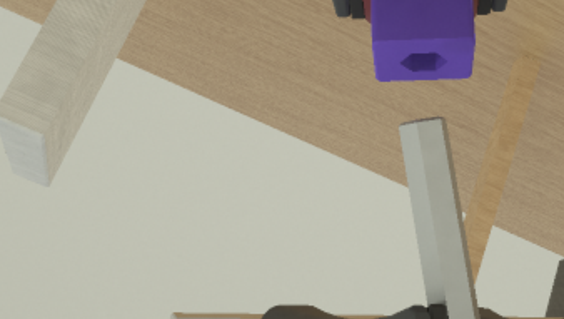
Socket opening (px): (423, 62)
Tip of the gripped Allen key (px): (421, 119)
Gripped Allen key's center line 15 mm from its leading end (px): (439, 227)
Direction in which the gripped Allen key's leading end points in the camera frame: [-0.16, -0.97, 0.17]
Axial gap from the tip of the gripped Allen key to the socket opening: 11.1 mm
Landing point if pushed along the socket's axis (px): (418, 49)

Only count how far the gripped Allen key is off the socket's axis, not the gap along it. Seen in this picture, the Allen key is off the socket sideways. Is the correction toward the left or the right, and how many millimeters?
Toward the right, 0.6 mm

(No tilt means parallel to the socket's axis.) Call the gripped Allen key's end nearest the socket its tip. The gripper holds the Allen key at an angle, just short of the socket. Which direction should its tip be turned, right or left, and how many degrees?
Right, 7 degrees

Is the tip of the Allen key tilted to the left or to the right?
The tip is tilted to the left.

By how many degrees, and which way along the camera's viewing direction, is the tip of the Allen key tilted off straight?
19° toward the camera

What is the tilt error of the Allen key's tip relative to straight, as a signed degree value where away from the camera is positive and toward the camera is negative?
-19°

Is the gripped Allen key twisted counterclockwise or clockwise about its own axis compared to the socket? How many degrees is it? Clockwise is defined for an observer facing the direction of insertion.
Clockwise, 14°

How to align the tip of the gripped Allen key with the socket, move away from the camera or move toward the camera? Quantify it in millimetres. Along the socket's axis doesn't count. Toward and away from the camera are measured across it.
Away, 4.7 mm

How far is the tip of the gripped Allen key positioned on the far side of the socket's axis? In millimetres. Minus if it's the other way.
-4.7
